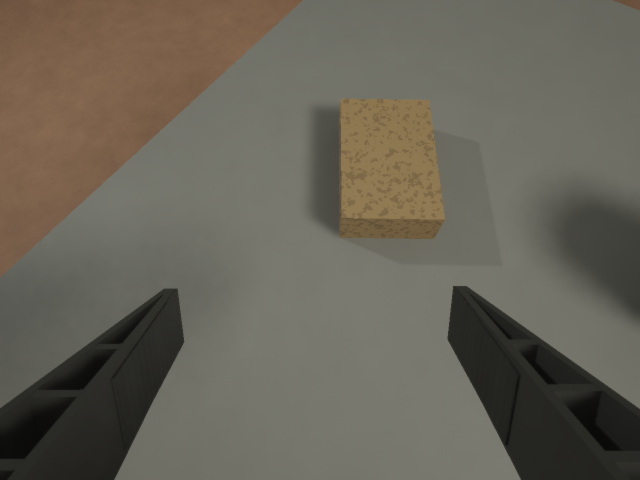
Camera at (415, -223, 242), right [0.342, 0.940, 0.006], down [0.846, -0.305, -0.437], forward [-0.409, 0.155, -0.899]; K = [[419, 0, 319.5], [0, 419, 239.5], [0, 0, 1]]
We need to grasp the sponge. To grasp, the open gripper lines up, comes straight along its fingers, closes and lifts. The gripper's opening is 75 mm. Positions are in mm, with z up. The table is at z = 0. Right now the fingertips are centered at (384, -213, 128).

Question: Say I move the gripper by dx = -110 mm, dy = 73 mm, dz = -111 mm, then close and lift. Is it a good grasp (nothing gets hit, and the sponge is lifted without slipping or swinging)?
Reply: No

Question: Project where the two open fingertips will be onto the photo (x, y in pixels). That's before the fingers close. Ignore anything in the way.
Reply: (307, 170) and (422, 169)

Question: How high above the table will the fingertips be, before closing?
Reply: 17 mm

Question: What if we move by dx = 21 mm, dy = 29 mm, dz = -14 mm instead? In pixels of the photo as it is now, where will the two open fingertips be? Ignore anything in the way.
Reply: (305, 361) and (555, 359)

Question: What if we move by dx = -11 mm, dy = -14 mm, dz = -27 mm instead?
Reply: (158, 321) and (376, 319)

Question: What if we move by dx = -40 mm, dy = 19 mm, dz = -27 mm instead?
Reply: (230, 222) and (426, 221)

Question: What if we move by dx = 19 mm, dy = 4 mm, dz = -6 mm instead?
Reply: (217, 381) and (489, 378)
